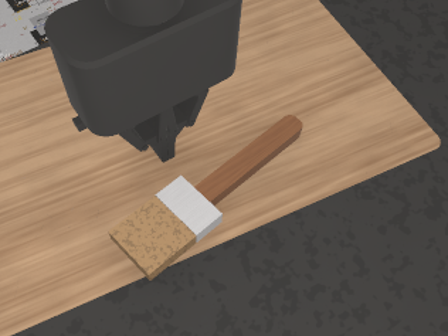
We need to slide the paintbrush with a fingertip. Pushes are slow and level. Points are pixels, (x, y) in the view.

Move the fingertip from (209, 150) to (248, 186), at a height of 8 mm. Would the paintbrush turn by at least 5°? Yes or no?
Yes
